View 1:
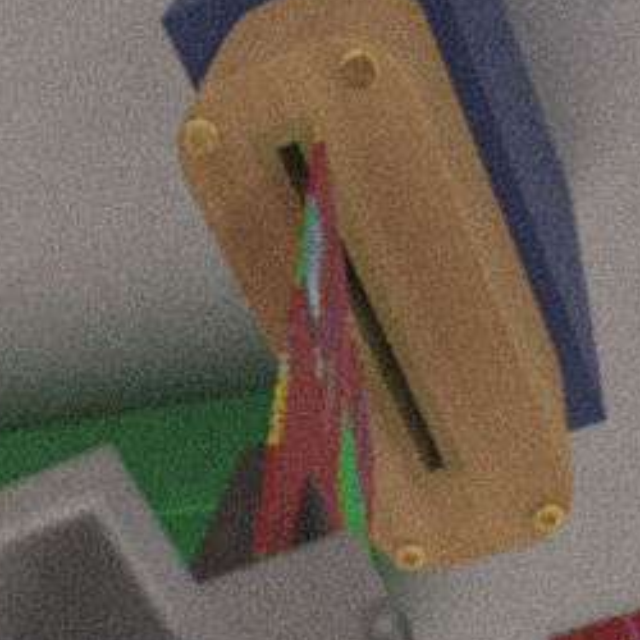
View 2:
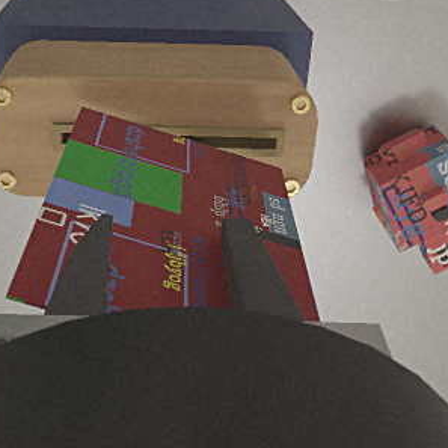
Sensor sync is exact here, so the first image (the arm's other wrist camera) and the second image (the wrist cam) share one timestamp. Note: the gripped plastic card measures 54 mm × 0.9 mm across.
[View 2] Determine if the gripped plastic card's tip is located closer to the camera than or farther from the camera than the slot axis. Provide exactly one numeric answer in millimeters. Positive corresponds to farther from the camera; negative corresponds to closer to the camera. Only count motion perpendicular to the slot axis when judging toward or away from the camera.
-0.9
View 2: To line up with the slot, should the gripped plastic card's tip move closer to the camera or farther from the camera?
Farther
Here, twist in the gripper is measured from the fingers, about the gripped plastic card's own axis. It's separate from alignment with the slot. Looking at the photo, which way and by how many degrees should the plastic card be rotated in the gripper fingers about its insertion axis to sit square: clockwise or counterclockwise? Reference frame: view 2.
counterclockwise, 16°
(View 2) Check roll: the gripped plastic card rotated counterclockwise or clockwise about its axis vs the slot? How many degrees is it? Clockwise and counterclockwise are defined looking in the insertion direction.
16 degrees clockwise
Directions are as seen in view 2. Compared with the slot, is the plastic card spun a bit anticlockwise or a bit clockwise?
clockwise
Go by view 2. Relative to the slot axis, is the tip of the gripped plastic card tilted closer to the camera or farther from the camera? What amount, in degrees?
1 degree closer
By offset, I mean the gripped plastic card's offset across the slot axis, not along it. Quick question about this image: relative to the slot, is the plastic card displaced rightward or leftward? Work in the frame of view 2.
It's displaced rightward.
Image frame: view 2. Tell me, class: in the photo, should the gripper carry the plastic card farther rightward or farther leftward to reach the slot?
It should carry it farther leftward.
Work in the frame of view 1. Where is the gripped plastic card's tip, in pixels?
[348, 308]
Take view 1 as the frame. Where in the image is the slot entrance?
[366, 319]
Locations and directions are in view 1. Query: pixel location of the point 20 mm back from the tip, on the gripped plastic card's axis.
[342, 384]
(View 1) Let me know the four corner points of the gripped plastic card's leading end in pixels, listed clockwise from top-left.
[318, 138], [324, 137], [373, 452], [367, 453]
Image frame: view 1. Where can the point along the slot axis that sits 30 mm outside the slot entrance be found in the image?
[351, 429]
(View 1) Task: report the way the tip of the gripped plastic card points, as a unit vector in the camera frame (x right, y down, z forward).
[0.08, -0.61, 0.79]
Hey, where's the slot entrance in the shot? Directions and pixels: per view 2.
[168, 141]
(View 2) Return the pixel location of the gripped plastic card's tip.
[182, 138]
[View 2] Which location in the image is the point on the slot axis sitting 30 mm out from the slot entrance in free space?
[172, 189]
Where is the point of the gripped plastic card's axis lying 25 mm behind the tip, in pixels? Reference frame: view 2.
[180, 179]
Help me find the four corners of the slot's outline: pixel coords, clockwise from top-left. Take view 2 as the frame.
[60, 132], [277, 138], [276, 149], [60, 144]
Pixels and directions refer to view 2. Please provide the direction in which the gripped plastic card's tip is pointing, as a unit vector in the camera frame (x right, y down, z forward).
[0.07, -0.44, 0.90]
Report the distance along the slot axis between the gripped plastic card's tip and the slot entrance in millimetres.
1.7 mm
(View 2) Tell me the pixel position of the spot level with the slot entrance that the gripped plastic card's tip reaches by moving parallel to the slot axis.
[181, 136]
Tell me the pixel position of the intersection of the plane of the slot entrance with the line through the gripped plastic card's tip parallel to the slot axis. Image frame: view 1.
[349, 303]
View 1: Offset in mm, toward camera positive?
2.1 mm
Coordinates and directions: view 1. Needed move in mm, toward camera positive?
-2.1 mm
